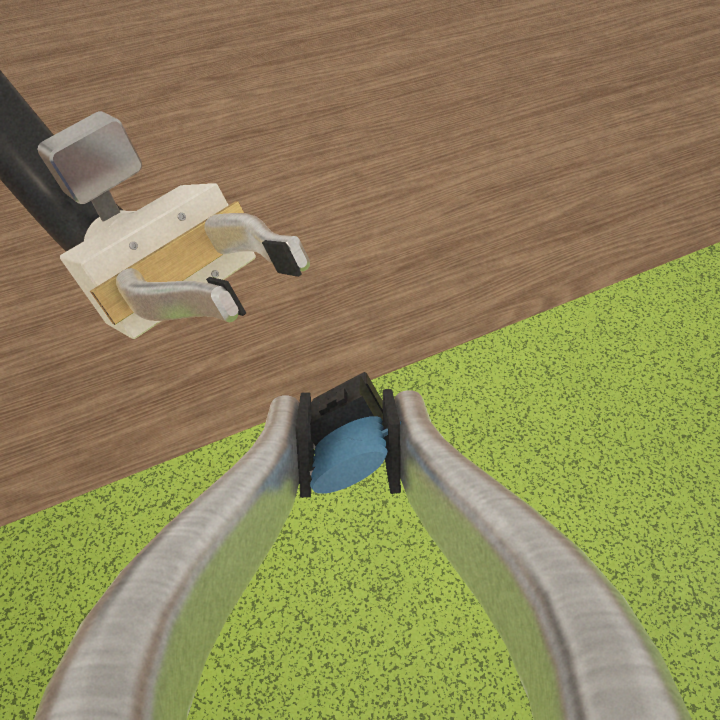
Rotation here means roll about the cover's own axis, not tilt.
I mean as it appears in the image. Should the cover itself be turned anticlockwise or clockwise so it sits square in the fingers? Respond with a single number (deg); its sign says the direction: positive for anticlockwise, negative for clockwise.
-27

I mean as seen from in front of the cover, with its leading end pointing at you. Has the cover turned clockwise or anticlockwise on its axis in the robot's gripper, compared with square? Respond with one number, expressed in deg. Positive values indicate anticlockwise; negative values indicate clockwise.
-27

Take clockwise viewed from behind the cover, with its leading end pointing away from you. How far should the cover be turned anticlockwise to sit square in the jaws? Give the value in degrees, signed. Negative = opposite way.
-27

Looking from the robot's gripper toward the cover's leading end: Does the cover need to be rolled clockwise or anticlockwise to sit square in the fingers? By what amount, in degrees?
clockwise, 27 degrees

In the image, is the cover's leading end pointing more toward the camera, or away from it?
away
